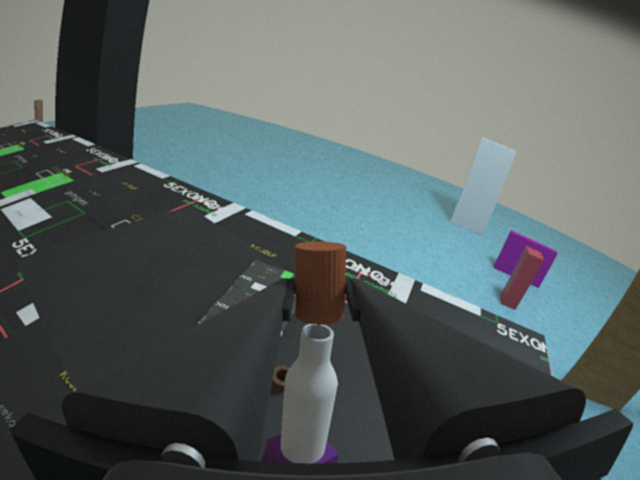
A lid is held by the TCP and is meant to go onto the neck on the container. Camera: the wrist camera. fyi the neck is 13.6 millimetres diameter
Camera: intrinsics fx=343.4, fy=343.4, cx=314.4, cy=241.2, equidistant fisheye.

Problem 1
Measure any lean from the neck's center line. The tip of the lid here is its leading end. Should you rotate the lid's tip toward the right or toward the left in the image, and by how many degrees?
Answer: Toward the left, 6°
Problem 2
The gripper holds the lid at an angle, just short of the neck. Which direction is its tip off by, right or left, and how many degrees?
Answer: Right, 6 degrees
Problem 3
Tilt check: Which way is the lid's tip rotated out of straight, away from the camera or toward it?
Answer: The tip is rotated 8° toward the camera.
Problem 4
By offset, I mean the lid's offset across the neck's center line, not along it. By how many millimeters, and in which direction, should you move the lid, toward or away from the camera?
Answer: 4.0 mm away from the camera
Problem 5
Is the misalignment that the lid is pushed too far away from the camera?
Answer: No
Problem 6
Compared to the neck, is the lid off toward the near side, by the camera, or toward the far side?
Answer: Toward the near side, 4.0 mm.
